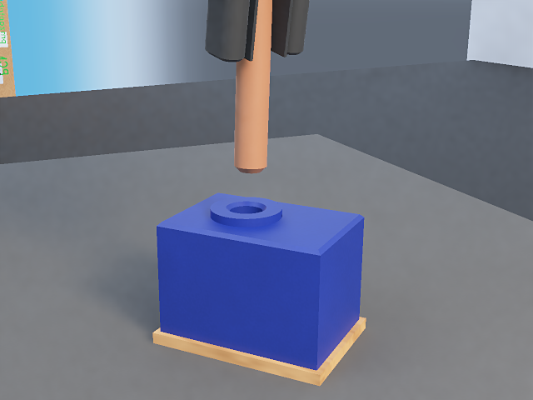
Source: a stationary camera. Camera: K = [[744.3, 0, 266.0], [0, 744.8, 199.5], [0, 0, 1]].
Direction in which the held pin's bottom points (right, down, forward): [-0.03, 0.97, 0.25]

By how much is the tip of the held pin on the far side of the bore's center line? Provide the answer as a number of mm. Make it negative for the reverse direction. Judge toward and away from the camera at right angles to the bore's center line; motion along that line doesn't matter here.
-7.2

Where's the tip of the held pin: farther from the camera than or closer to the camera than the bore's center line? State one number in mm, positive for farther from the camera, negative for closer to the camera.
-7.2

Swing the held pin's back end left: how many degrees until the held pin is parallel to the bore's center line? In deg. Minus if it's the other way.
2

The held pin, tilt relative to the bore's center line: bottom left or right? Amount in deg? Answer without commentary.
Left, 2°
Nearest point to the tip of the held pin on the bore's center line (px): [246, 165]

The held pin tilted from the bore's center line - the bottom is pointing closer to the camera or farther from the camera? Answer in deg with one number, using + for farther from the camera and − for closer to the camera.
-3
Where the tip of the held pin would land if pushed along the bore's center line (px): [250, 214]
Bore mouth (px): [246, 207]
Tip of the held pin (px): [250, 171]
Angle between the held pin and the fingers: 13°
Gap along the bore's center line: 14.1 mm
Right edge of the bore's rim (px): [262, 207]
